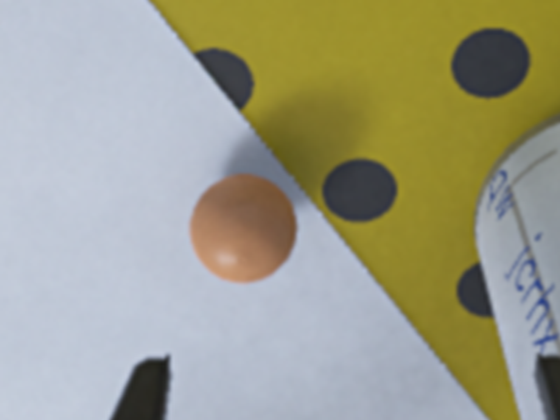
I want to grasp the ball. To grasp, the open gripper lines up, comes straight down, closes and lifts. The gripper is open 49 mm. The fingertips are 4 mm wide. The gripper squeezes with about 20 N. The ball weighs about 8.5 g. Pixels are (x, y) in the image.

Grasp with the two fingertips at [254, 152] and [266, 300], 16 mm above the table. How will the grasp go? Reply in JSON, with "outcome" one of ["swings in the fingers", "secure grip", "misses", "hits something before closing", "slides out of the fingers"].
{"outcome": "secure grip"}
